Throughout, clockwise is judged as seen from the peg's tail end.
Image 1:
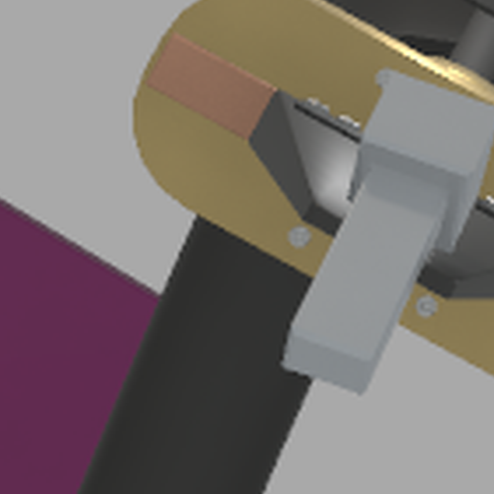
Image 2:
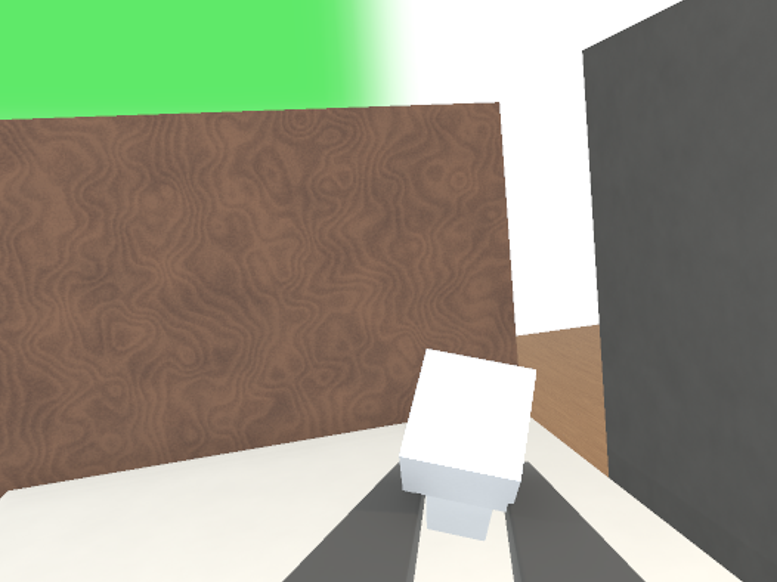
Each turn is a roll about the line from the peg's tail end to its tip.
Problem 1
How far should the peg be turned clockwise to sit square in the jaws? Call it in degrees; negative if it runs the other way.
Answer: -11
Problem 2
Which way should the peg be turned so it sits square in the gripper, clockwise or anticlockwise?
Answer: Anticlockwise
